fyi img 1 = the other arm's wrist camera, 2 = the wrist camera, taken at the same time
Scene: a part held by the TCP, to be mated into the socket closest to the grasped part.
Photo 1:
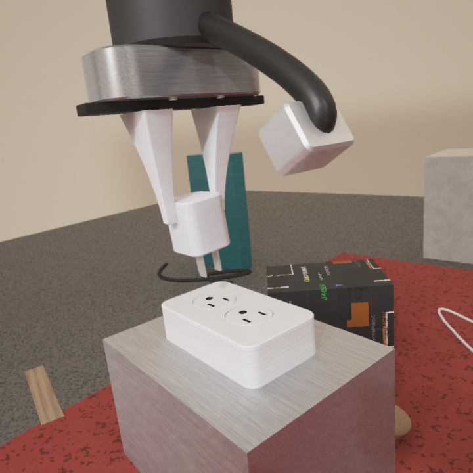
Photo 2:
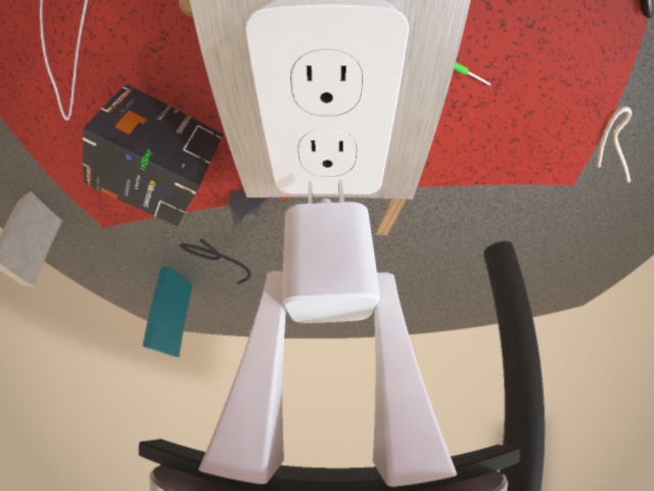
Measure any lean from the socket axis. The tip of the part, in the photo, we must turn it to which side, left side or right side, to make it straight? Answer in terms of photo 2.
right
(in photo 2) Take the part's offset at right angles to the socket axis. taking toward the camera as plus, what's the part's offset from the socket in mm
-6 mm
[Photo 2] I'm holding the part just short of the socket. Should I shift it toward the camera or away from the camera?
I should shift it toward the camera.
